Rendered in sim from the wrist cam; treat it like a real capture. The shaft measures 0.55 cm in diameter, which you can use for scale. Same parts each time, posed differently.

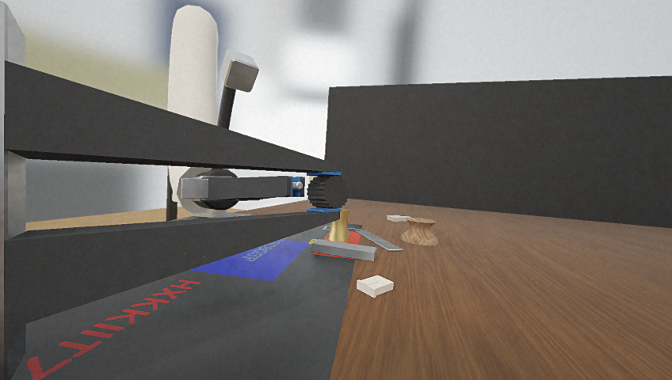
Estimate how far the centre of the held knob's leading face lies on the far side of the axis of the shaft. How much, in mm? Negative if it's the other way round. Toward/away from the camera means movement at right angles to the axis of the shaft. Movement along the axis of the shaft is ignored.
-3.1
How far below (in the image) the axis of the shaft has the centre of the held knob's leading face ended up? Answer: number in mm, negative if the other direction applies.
4.6
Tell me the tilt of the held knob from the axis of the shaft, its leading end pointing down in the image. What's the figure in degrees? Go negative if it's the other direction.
0
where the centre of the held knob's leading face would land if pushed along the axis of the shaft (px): (296, 192)

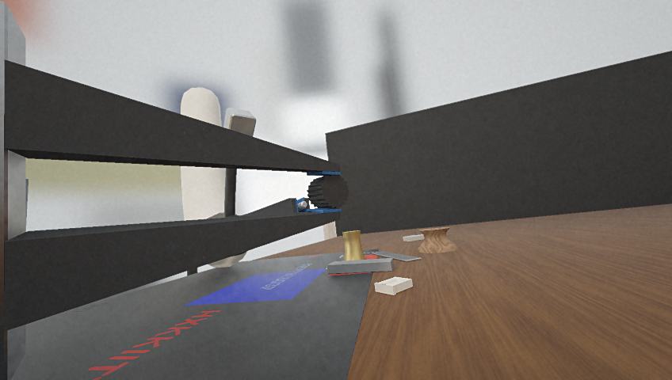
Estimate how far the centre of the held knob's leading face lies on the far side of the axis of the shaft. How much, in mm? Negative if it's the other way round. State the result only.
-7.9
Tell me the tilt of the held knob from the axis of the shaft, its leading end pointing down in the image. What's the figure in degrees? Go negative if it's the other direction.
-9
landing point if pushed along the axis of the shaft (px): (295, 204)

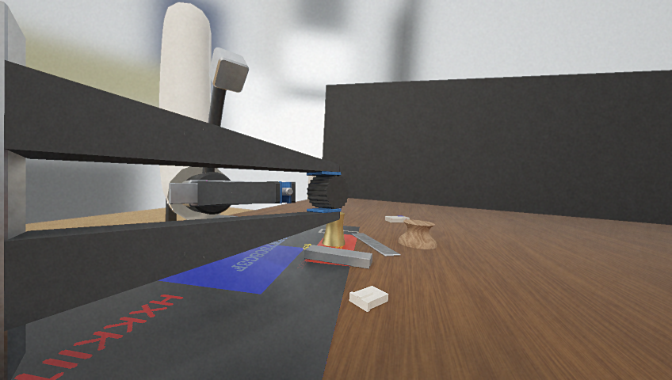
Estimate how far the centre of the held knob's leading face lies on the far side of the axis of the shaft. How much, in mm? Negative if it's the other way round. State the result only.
6.5
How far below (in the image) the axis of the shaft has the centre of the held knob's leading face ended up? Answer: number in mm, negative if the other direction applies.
0.3
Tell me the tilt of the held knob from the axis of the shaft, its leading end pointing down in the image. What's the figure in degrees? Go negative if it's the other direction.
-2
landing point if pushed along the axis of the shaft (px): (298, 191)

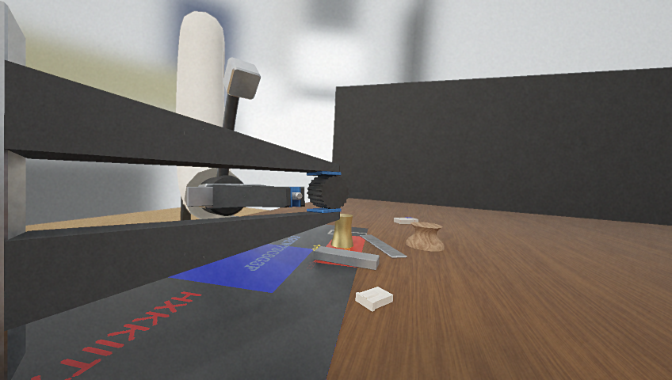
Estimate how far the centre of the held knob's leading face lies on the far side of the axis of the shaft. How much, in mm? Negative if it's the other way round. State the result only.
-0.3
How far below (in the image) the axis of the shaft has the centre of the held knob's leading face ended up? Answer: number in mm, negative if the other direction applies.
-3.2
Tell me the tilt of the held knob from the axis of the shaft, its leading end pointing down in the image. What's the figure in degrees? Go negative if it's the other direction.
-3
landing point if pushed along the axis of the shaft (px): (299, 191)

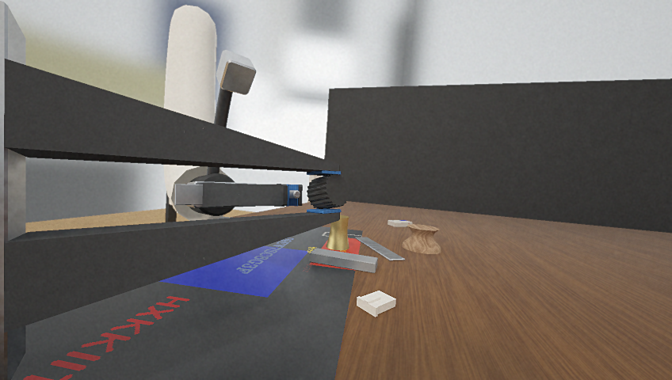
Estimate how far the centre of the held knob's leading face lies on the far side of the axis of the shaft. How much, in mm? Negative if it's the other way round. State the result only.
3.1
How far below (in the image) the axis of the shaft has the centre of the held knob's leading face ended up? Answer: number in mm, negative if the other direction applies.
-0.2
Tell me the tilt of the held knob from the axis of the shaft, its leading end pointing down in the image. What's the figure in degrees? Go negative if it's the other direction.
9
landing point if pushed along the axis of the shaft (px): (301, 194)

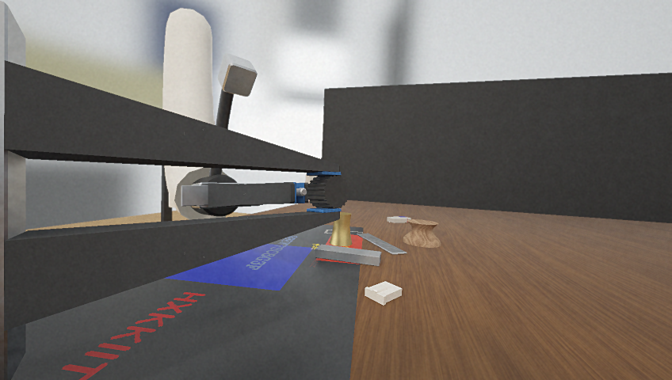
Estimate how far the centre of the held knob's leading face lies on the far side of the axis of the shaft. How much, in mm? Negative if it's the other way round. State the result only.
-3.8
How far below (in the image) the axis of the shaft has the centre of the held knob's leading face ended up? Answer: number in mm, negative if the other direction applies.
0.5
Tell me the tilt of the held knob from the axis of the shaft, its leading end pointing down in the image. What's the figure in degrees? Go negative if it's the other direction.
-1
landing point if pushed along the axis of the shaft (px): (299, 192)
